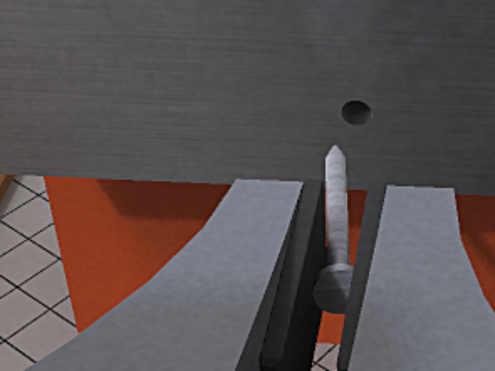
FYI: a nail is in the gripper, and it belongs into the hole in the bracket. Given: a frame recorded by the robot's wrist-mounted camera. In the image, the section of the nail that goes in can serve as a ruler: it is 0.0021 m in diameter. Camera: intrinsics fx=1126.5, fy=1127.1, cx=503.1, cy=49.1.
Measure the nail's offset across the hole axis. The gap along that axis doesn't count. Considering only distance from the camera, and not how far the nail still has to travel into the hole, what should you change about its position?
Move it farther from the camera
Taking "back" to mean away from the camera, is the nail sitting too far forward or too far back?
too far forward
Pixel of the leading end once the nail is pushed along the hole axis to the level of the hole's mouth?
(344, 103)
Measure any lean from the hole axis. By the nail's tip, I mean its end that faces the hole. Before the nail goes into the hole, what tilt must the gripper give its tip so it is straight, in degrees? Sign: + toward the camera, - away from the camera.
+11°
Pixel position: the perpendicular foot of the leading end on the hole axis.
(347, 155)
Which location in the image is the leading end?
(335, 146)
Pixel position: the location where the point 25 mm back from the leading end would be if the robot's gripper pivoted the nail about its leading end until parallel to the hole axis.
(296, 315)
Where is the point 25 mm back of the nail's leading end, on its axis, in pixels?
(339, 278)
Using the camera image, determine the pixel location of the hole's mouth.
(356, 113)
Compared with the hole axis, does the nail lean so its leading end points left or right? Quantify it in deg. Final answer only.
left, 7°
